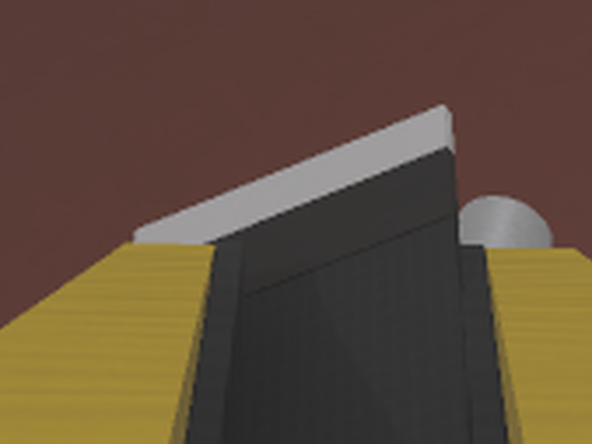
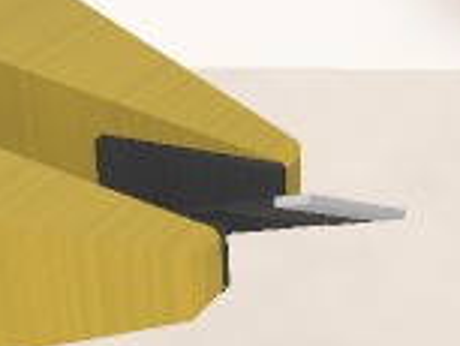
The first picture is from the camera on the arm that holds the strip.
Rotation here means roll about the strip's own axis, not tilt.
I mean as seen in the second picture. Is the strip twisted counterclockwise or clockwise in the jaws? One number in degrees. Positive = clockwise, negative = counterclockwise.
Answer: 29.0
